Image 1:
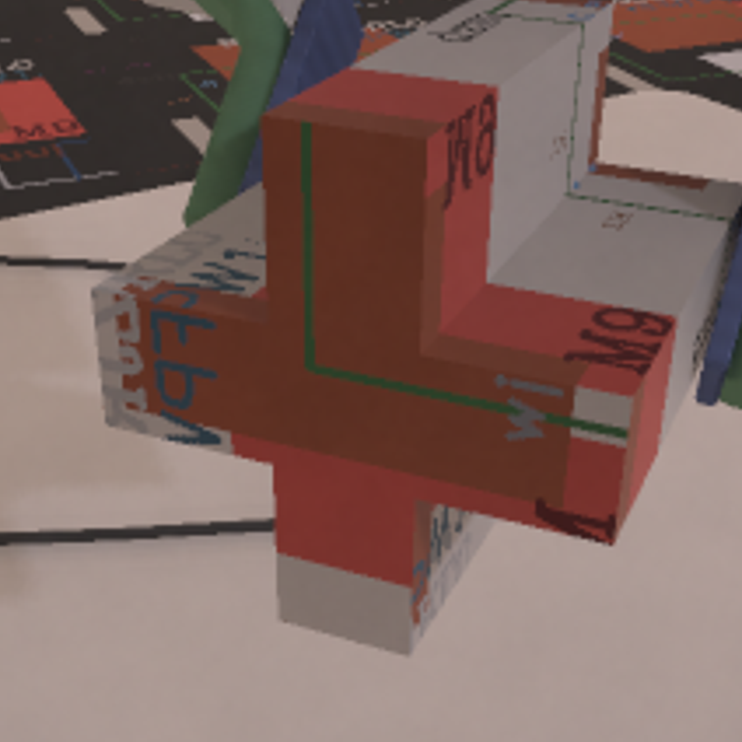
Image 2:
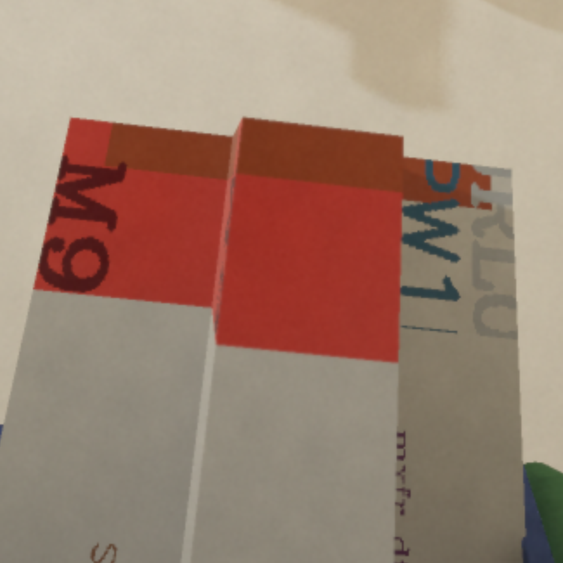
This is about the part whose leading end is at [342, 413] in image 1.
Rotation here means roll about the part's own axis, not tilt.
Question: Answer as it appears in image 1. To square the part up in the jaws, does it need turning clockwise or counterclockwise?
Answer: Clockwise
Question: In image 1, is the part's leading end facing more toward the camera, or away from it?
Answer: Toward
